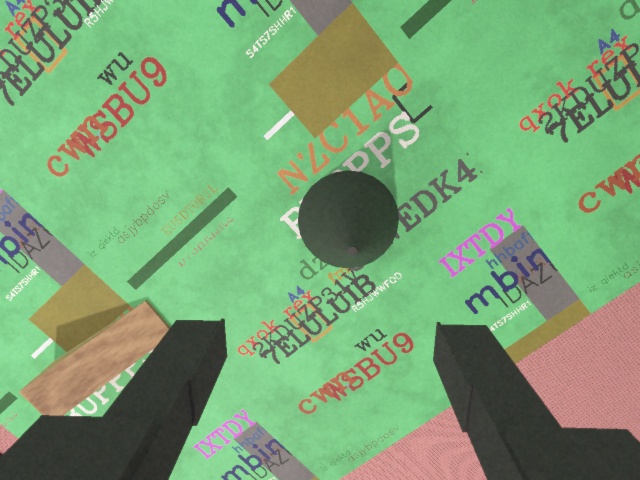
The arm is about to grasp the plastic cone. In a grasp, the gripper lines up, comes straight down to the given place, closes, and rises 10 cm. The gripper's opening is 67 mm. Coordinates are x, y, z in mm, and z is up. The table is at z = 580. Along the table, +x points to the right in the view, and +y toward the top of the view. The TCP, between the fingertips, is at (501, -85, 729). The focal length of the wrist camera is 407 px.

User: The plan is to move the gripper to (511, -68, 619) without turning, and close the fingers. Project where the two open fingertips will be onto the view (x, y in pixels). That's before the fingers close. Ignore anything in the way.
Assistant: (291, 210) and (409, 211)

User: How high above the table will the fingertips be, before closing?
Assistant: 39 mm

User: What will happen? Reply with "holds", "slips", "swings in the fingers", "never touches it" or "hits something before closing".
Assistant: slips

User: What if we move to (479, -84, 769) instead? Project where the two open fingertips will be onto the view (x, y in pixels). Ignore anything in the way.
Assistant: (89, 421) and (381, 428)

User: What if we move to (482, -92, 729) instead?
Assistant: (171, 354) and (375, 358)

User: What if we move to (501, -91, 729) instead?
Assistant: (227, 354) and (432, 358)

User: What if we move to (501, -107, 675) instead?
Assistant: (259, 318) and (404, 321)

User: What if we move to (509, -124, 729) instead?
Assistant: (256, 435) and (449, 439)

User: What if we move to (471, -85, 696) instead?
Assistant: (174, 294) and (341, 296)

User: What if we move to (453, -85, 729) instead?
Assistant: (82, 335) and (286, 339)

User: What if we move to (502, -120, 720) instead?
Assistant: (242, 408) and (425, 412)
